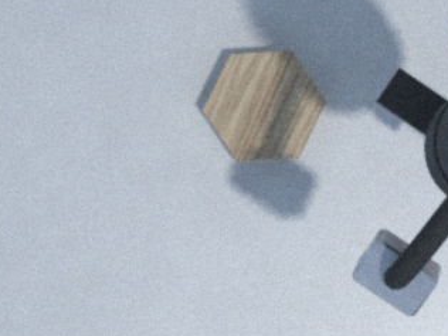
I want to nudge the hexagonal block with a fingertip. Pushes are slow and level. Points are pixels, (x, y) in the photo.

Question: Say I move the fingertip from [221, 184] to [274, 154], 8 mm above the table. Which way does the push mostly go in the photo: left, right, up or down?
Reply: right

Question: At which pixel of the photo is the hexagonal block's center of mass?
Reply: [264, 106]

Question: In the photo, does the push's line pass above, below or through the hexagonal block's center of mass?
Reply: Below it

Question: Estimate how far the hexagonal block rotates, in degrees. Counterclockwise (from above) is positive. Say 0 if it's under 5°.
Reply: 20
